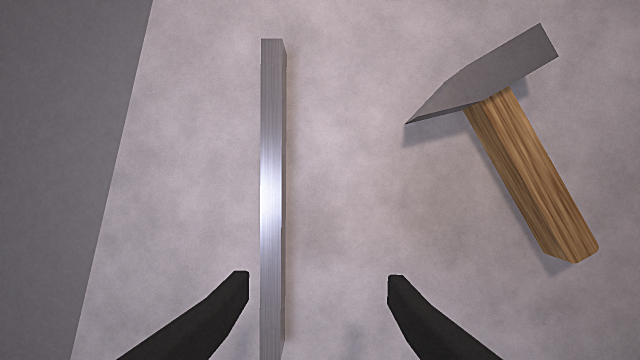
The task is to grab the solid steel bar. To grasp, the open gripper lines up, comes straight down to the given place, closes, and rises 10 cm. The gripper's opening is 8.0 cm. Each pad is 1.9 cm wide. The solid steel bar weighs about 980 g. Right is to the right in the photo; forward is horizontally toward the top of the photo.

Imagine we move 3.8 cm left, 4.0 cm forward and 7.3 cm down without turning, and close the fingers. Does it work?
Yes.
